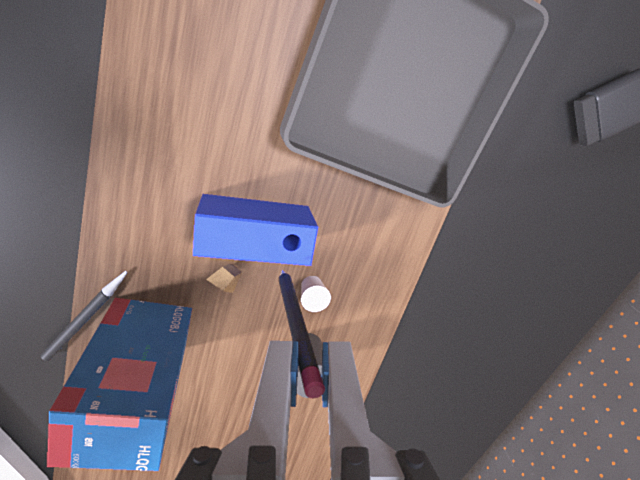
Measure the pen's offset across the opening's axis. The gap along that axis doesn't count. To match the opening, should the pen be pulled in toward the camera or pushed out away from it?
Pulled in
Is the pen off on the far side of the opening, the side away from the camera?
Yes
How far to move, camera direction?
12 mm toward the camera.
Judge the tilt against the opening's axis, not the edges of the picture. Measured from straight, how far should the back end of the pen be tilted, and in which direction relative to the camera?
3°, away from the camera
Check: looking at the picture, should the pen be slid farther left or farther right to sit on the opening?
Farther right
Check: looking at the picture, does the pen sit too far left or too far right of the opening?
Too far left
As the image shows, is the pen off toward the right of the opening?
No
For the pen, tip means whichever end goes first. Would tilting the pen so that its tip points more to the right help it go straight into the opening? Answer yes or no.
yes
